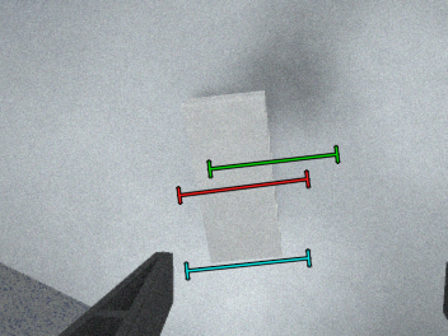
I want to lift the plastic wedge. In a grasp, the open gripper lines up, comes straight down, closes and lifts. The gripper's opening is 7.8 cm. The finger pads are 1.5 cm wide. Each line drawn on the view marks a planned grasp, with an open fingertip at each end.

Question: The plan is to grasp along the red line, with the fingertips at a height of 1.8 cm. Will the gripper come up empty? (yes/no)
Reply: yes
